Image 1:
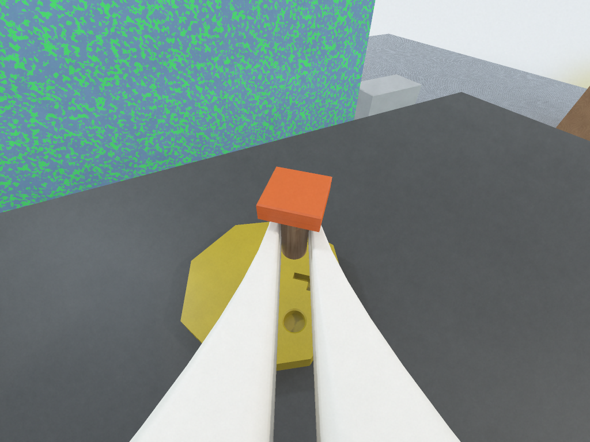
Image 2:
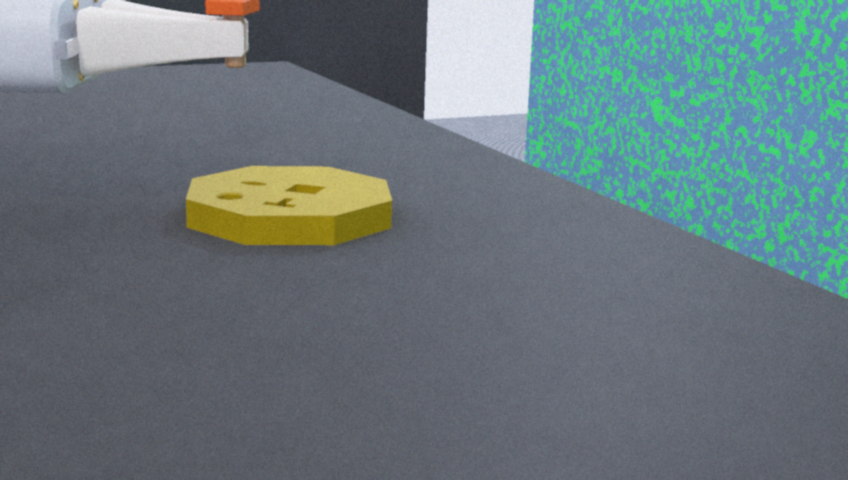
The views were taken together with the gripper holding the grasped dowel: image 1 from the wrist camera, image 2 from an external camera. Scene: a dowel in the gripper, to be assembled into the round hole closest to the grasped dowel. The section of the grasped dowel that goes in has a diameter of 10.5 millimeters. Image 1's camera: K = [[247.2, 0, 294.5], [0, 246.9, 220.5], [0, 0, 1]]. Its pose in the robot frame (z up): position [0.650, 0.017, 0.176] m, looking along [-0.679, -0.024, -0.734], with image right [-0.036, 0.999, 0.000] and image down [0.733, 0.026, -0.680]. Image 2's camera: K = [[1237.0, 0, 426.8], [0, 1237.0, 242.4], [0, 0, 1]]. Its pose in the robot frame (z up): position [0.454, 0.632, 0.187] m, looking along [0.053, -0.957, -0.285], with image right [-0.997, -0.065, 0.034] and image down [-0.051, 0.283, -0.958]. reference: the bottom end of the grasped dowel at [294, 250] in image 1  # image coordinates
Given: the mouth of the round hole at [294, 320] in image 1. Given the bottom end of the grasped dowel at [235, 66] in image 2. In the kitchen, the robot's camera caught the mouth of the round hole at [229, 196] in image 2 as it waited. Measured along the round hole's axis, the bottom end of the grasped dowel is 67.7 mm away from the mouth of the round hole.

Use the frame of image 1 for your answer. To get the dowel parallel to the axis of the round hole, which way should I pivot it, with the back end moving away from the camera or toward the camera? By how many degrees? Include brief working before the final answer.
Tip at [294, 250]
30 mm back along its center line: [296, 198]
If it were straight, that would be at [293, 196]
The difference has a component of 1.9 px toward the camera
At about 2.02 px/mm, that's 1.9 / 2.02 = 0.9 mm
Its back end leans asin(0.9 / 30) = 2° that way, so its tip points away from the camera
=> away, 2°

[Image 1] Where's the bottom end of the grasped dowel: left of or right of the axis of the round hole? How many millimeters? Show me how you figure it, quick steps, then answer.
Tip at [294, 250], round hole at [294, 320]
Gap along the axis ≈ 67.7 mm
Pushed straight in, it lands at [294, 314]
Its miss has a component of 0.0 px left
Scale that way ≈ 1.62 px/mm
Offset = 0.0 / 1.62 = 0.0 mm
=> 0.0 mm

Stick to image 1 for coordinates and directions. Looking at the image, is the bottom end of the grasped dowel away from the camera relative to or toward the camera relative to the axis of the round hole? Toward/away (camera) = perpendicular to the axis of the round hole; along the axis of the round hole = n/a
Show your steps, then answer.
Image 1: tip at [294, 250], round hole at [294, 320]
Image 2: tip at [235, 66], round hole at [229, 196]
Let g be the gap along the axis, d the offset away from image 1's camera, and s the offset to the right in image 1
s ≈ 0.0 mm
In image 1 it looks 27.5 mm out along the axis: 0.36 g + 0.93 d = 27.5
In image 2 it looks 65.4 mm out along the axis: 0.97 g - 0.04 d - 0.25 s = 65.4
Solving: g = 67.6 mm, d = 3.4 mm
=> away
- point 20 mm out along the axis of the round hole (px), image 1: [294, 306]
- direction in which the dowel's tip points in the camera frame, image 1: [-0.03, 0.66, 0.75]
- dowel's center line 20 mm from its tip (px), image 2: [233, 26]
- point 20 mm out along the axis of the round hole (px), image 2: [229, 158]
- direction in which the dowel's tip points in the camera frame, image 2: [0.00, 0.95, 0.31]
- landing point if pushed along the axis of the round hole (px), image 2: [236, 196]

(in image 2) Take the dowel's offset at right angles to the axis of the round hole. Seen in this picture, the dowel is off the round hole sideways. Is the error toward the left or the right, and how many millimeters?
Toward the right, 3.6 mm

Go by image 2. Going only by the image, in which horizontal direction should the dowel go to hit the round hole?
Leftward
